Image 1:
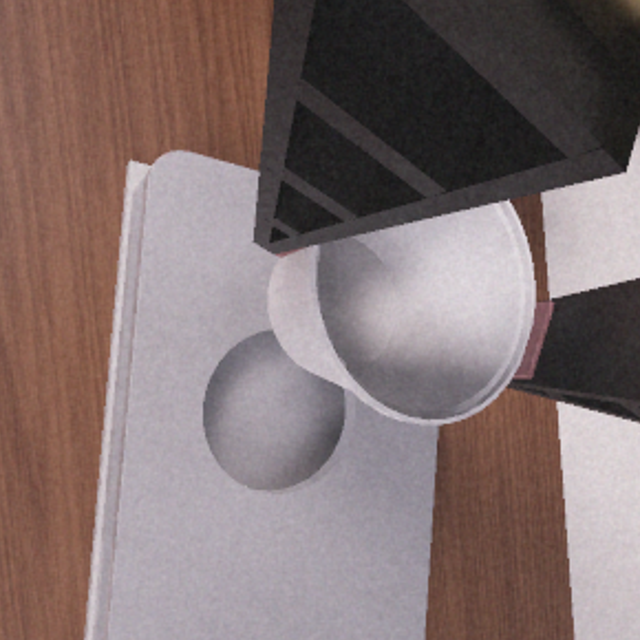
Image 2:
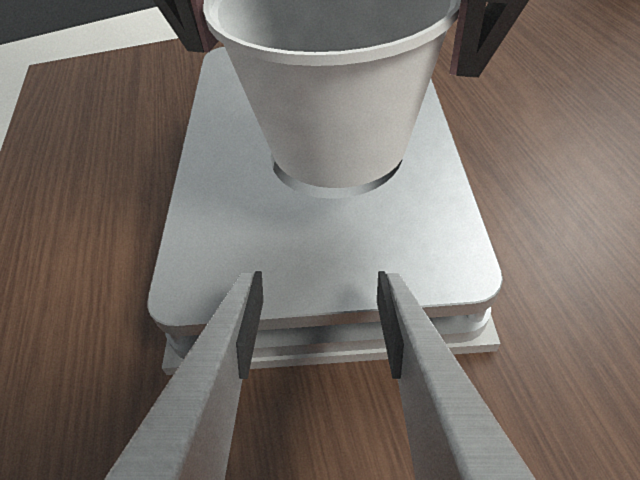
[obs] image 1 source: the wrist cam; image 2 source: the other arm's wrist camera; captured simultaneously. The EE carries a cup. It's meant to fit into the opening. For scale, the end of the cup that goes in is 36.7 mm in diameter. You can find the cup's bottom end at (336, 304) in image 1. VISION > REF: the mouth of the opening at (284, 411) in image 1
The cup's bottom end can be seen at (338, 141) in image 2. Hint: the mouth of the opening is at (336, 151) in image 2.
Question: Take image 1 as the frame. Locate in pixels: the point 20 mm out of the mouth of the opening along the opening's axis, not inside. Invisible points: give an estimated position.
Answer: (317, 415)
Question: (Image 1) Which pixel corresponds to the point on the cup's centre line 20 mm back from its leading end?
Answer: (381, 295)
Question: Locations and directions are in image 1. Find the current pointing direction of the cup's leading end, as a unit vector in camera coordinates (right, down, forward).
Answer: [-0.54, 0.00, 0.84]
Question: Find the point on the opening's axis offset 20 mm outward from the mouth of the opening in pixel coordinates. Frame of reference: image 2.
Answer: (333, 102)
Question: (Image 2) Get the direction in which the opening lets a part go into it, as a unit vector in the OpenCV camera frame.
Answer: [0.07, 0.65, 0.76]
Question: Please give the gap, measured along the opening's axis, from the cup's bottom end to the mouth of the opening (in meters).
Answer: 0.0261
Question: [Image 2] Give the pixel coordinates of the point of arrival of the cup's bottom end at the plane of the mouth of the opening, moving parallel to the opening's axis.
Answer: (342, 208)
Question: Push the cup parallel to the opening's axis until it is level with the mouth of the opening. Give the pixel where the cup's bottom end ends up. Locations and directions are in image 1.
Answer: (292, 313)
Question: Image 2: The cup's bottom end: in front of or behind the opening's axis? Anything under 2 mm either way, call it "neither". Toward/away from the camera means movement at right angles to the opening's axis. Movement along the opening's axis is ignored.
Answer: in front
